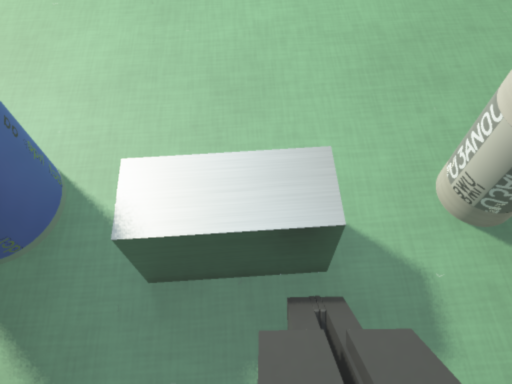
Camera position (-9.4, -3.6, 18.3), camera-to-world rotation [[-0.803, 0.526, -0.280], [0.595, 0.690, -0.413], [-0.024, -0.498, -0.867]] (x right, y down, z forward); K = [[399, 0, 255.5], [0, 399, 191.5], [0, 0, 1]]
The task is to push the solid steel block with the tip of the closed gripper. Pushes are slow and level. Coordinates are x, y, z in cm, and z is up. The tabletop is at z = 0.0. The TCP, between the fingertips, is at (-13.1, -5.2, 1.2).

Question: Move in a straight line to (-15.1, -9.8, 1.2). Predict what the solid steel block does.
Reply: It slides, and turns counterclockwise by about 35° (seen from above).

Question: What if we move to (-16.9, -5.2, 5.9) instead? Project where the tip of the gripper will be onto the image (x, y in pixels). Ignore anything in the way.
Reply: (414, 223)

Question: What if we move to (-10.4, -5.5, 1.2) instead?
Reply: (259, 359)
